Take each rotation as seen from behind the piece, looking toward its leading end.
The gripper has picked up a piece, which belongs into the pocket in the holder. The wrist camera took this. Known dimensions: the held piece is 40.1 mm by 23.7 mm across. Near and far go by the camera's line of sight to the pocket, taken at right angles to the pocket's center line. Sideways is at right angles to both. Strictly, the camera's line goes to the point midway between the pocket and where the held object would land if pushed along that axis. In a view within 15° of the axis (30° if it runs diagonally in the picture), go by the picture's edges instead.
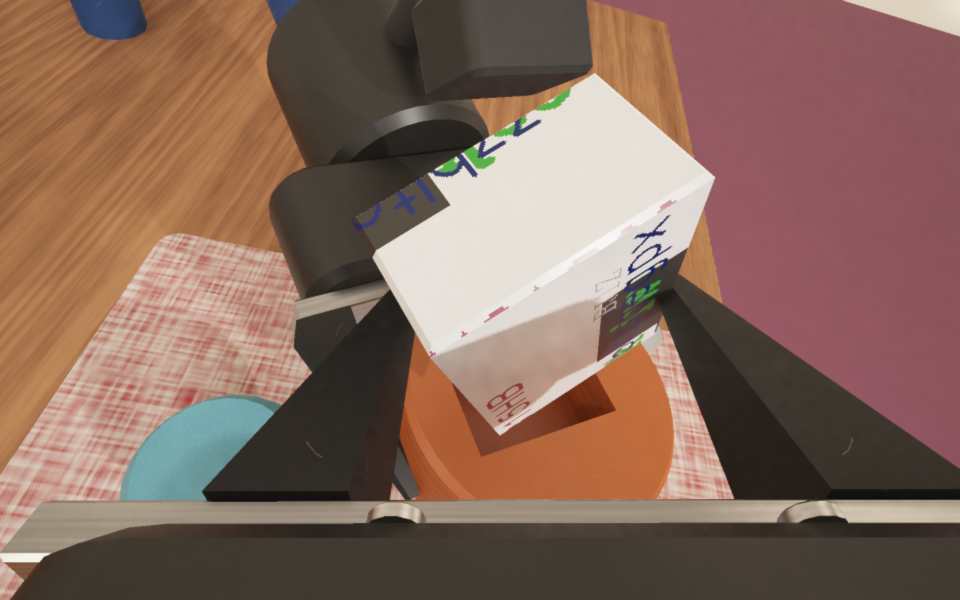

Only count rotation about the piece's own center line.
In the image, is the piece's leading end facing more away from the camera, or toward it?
away
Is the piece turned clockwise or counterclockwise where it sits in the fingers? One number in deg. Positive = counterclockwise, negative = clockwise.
30.6
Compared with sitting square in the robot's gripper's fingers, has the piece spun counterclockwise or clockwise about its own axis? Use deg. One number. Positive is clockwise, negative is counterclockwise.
-30.6
